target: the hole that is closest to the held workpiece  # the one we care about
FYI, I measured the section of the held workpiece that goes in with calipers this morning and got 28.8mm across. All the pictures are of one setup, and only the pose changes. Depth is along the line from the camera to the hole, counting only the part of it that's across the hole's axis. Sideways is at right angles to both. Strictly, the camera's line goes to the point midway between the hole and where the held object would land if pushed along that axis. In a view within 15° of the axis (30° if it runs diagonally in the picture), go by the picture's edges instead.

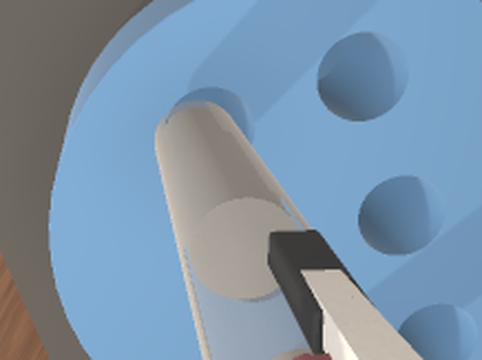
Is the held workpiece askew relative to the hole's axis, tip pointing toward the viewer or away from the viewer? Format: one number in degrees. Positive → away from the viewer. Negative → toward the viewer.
0
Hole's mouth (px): (209, 130)
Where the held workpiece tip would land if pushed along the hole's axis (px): (192, 132)

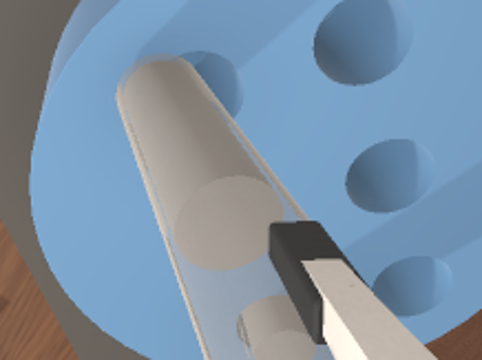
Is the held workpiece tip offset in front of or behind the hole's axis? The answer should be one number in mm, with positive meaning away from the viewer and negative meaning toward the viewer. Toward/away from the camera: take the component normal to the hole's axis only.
-5.7
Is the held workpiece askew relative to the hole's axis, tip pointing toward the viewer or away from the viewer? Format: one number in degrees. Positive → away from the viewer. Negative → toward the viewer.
0
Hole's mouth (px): (196, 95)
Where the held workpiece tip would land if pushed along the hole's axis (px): (157, 90)

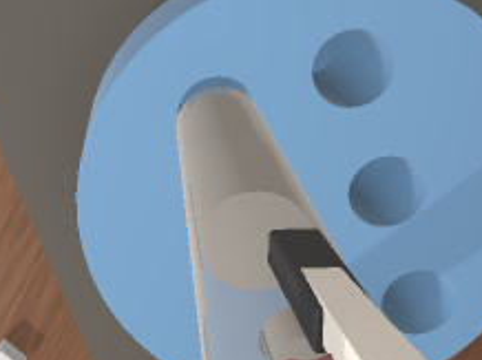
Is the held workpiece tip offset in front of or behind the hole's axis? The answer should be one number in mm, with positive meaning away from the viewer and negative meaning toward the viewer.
-10.0
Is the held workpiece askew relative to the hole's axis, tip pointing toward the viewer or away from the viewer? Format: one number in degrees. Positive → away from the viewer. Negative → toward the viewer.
0
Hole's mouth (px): (217, 114)
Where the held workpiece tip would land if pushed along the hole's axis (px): (203, 95)

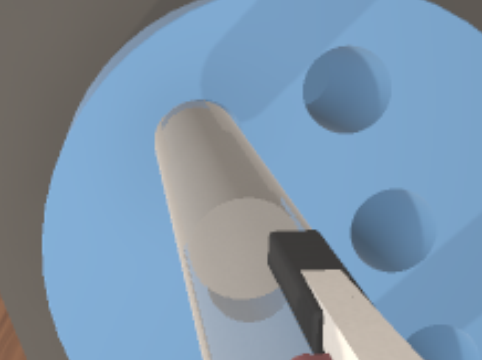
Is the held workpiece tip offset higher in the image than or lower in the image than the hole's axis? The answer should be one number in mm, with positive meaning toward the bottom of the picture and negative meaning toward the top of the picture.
-4.1
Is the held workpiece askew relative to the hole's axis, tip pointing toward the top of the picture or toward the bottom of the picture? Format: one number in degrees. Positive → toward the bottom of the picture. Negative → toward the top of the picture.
-6
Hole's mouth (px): (200, 143)
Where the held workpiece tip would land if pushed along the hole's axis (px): (190, 132)
